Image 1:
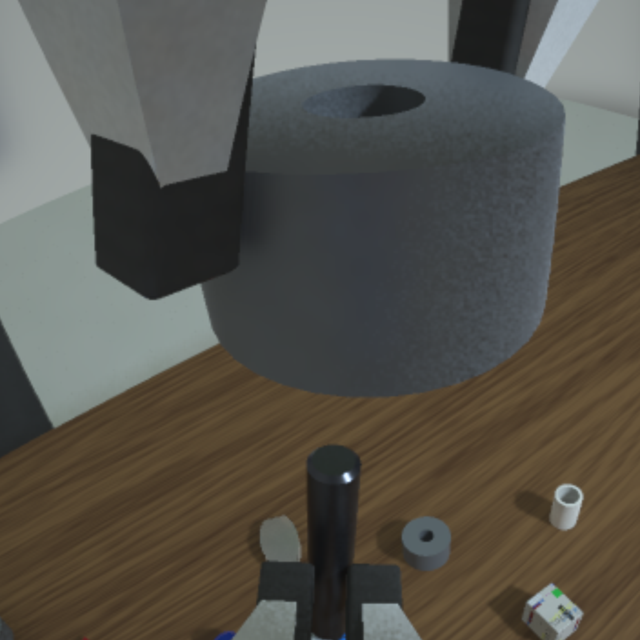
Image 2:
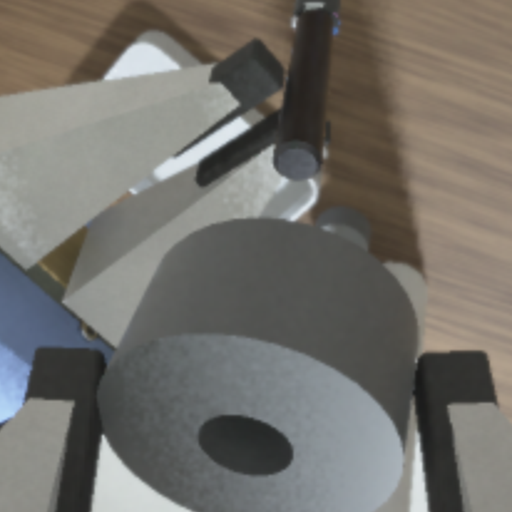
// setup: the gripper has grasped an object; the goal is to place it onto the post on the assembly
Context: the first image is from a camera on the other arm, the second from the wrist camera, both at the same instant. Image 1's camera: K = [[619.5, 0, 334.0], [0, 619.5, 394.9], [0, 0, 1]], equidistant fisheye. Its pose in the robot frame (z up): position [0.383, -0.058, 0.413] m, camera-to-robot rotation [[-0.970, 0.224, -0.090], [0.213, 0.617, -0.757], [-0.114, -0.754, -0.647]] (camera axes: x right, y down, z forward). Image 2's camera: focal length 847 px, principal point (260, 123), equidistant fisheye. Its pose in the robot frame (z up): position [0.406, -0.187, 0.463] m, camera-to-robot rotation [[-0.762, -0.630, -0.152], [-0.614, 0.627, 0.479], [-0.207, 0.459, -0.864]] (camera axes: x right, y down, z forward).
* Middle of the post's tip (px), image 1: (333, 459)
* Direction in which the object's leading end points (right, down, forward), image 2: [0.22, -0.50, 0.84]
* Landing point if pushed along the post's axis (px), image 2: (299, 188)
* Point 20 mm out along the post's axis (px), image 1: (337, 349)
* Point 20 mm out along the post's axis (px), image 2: (285, 246)
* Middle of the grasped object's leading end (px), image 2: (281, 326)
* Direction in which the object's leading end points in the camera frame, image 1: [0.09, 0.73, 0.68]
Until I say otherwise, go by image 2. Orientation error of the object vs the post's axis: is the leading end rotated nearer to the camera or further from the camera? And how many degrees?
Further, 3 degrees
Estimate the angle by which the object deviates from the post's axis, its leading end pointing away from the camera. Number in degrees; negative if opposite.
3
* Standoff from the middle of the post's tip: 31.1 mm
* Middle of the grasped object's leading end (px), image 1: (376, 284)
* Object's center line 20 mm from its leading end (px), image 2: (247, 438)
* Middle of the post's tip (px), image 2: (296, 164)
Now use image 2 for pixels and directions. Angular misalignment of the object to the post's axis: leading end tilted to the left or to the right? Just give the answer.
Right
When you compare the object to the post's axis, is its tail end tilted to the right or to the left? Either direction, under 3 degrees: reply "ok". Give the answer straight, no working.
Left
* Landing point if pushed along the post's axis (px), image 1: (362, 473)
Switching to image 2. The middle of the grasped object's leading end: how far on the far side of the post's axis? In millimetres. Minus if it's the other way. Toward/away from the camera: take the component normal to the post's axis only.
4.9
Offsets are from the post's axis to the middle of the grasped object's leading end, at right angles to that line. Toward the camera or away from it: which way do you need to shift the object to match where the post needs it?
Toward
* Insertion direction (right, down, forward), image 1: [-0.02, 0.77, 0.64]
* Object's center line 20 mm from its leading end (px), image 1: (364, 113)
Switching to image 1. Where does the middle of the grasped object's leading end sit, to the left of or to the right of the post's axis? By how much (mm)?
Right, 4.2 mm
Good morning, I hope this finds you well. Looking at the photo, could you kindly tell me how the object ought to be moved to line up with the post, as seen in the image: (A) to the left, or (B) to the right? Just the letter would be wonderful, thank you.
A
